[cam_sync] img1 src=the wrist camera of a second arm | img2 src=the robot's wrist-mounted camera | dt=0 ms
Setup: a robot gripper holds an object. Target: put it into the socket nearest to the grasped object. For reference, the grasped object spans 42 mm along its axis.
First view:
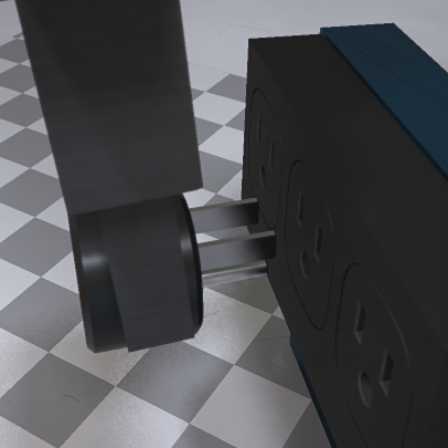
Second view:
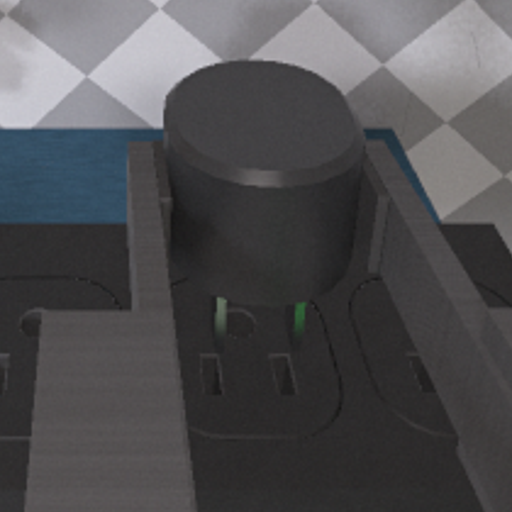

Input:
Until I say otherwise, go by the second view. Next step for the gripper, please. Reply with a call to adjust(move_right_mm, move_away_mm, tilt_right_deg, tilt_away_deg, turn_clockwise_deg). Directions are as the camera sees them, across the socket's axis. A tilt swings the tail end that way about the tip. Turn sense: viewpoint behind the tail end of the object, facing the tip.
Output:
adjust(-0.5, 0.7, 3, -2, 0)
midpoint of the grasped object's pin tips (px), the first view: [266, 245]
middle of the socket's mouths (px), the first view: [306, 243]
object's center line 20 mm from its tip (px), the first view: [179, 260]
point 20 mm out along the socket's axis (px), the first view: [221, 253]
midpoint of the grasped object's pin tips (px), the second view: [249, 315]
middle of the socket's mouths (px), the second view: [242, 349]
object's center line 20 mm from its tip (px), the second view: [254, 225]
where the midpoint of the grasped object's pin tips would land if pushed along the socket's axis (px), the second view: [245, 352]
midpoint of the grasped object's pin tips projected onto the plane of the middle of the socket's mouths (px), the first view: [306, 240]
